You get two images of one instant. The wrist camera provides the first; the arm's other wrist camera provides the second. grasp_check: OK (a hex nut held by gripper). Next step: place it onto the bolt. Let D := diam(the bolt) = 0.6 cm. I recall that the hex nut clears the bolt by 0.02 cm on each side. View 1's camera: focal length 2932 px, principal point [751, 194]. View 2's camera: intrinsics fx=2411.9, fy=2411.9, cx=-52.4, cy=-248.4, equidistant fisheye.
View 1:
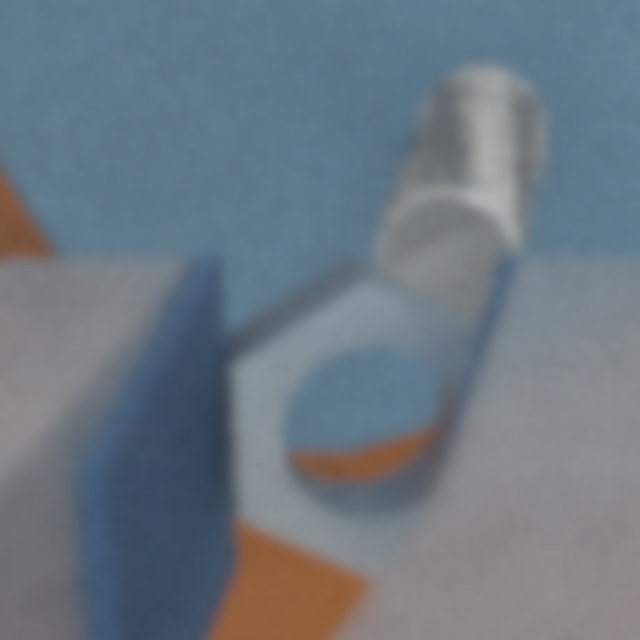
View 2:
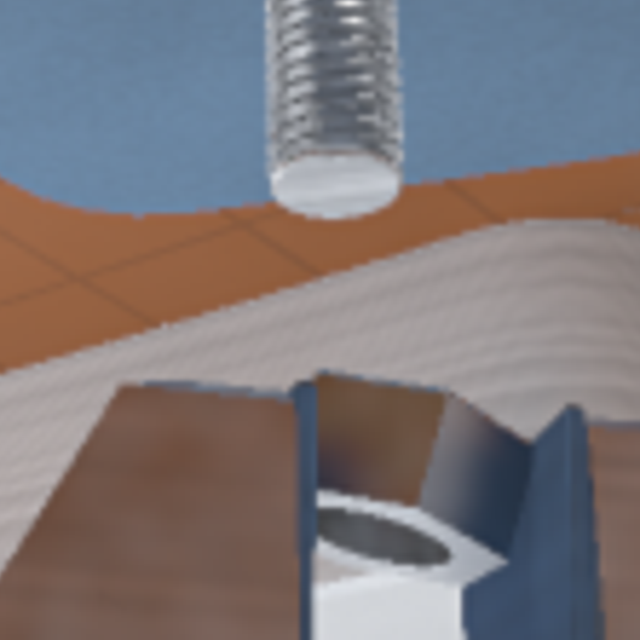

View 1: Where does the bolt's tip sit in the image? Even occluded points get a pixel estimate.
[448, 257]

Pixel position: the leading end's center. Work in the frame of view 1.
[354, 399]

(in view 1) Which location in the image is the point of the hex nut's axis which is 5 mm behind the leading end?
[371, 432]

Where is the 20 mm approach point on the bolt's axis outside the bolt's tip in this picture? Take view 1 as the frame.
[391, 461]

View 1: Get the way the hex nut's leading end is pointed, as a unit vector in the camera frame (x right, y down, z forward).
[-0.25, -0.17, 0.95]

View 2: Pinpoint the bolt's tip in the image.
[336, 188]

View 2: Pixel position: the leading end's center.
[408, 422]

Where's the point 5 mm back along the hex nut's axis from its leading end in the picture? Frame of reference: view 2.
[375, 535]

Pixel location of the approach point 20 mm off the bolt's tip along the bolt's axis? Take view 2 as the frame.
[342, 627]

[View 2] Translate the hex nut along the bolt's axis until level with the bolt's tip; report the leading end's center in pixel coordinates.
[399, 179]

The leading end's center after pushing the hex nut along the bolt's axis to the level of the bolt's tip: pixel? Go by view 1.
[390, 288]

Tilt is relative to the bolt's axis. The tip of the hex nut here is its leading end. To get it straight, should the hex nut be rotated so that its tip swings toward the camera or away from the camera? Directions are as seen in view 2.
Away from the camera

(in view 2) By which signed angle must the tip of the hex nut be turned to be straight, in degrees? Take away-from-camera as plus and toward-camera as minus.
+4°

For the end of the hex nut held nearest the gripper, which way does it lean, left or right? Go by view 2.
left

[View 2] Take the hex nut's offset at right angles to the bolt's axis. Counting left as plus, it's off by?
-3 mm

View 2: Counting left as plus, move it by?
3 mm

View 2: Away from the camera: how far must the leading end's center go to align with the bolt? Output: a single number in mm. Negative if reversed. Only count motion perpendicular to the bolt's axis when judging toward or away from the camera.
1

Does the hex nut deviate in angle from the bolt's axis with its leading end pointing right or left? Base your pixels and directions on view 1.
Left

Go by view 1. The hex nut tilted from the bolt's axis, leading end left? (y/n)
Yes
